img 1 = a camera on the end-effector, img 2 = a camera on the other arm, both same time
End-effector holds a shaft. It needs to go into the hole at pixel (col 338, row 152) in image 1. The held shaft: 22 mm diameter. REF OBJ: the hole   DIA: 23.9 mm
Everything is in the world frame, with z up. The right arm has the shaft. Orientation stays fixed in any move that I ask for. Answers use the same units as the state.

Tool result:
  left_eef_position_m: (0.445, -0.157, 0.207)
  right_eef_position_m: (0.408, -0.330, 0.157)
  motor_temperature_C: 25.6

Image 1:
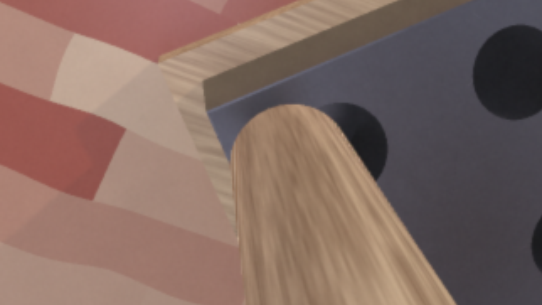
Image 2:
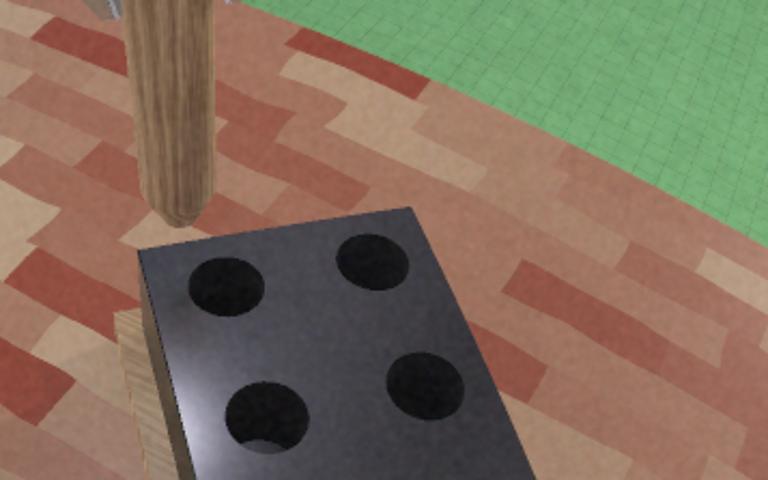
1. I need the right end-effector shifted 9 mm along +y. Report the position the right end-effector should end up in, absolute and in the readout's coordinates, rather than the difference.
(0.408, -0.321, 0.157)
